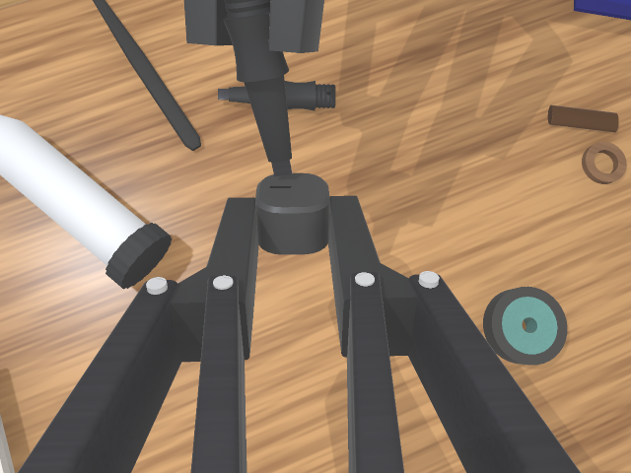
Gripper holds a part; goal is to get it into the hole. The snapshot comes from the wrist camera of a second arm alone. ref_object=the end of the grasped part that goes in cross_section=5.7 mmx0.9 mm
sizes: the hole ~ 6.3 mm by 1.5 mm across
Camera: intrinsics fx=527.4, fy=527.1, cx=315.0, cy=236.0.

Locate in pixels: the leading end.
[283, 175]
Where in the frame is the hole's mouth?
[280, 186]
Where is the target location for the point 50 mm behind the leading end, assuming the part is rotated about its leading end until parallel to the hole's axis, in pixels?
[278, 2]
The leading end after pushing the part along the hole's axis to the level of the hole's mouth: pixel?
[283, 181]
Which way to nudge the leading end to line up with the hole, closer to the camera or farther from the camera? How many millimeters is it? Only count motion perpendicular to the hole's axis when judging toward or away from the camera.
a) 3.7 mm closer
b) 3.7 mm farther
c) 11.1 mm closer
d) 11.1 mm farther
a
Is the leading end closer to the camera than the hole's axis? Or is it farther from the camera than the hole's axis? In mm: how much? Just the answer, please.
farther, 3.7 mm
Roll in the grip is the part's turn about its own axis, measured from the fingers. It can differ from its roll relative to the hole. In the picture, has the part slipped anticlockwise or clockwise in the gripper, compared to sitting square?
anticlockwise
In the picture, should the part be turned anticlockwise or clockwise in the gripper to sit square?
clockwise
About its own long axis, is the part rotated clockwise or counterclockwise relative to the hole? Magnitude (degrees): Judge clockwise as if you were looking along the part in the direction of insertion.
clockwise, 2°
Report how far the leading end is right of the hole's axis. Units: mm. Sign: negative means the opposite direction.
1.0
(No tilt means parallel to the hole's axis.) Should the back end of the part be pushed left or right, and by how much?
Right, 9°
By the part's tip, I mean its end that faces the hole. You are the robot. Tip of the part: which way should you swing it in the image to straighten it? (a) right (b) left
b
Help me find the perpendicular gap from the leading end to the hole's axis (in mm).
3.8 mm
